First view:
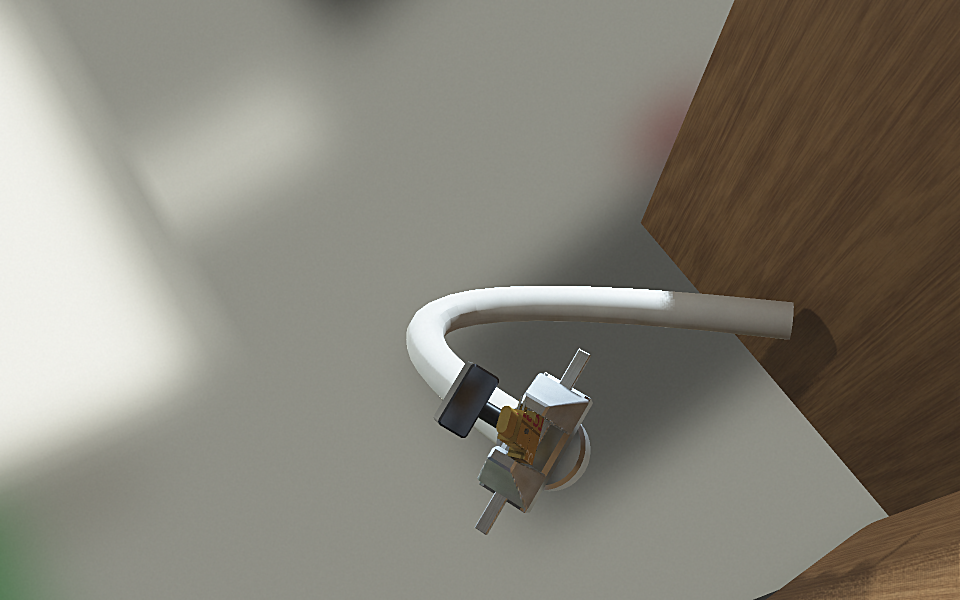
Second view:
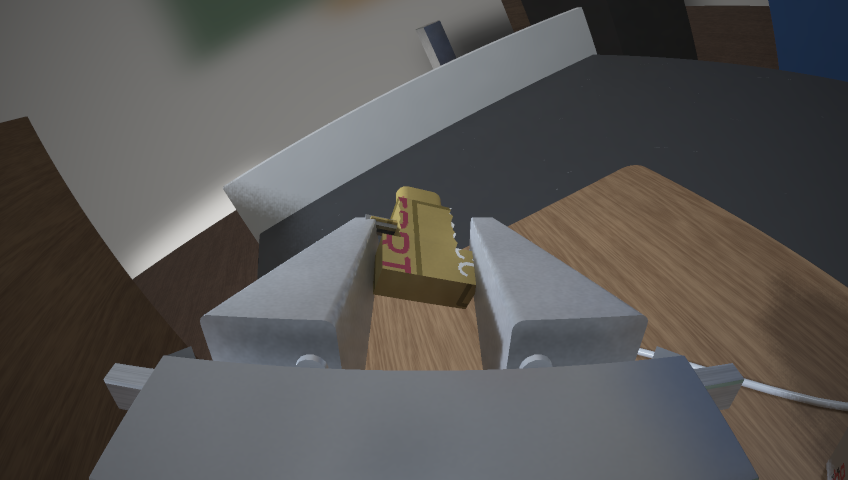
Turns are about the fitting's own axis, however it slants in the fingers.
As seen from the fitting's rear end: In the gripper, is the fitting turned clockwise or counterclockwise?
Clockwise
